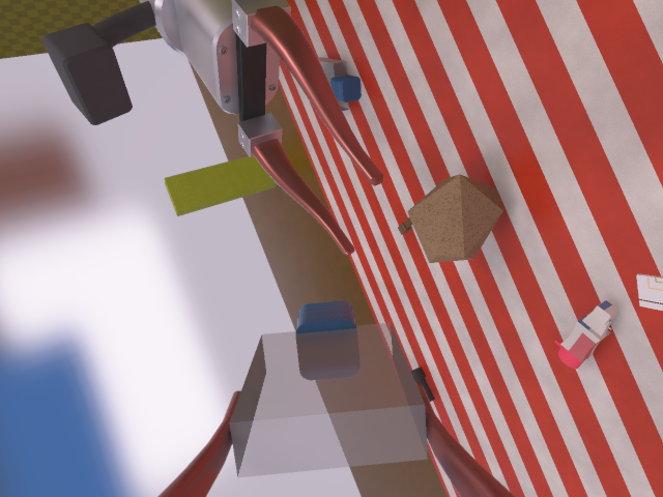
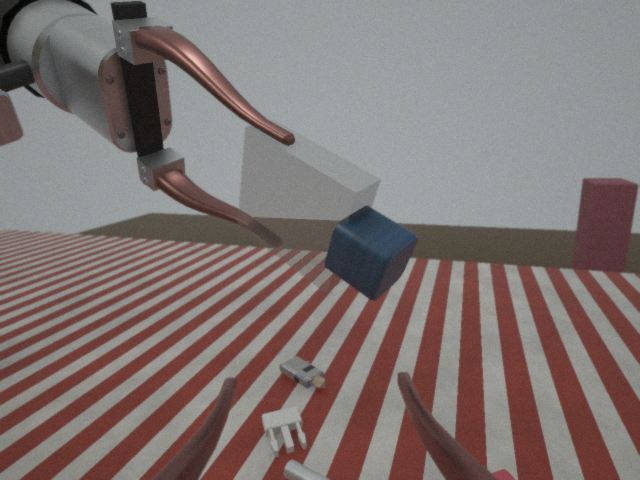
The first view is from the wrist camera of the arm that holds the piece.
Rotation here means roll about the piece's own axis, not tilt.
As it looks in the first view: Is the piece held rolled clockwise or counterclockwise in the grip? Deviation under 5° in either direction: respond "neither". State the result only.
neither
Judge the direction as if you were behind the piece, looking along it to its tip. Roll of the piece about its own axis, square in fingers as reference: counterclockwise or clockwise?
counterclockwise
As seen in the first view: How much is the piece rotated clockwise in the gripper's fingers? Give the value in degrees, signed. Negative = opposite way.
-3.9
